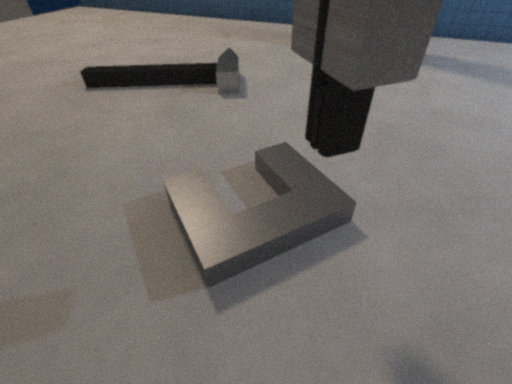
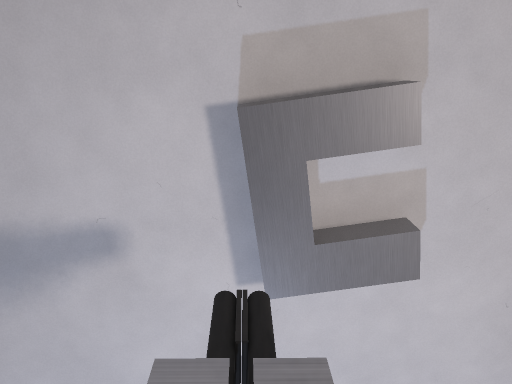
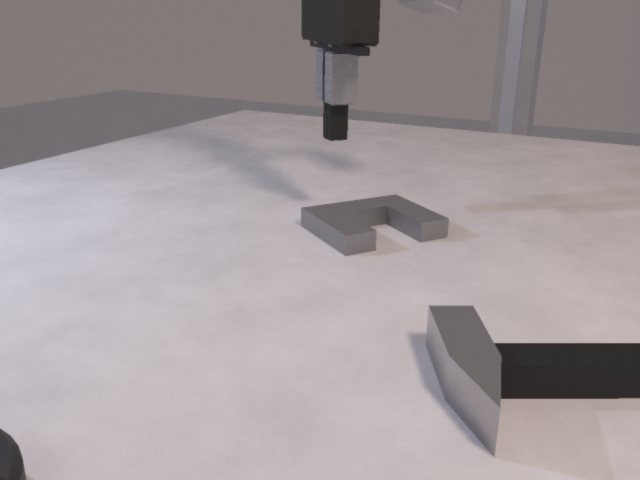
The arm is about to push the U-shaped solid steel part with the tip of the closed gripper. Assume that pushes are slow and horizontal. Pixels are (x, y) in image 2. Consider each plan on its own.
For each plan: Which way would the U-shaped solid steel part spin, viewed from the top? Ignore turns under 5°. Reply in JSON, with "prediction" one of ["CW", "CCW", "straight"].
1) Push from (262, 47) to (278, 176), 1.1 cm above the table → {"prediction": "CCW"}
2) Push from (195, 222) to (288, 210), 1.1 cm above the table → {"prediction": "straight"}
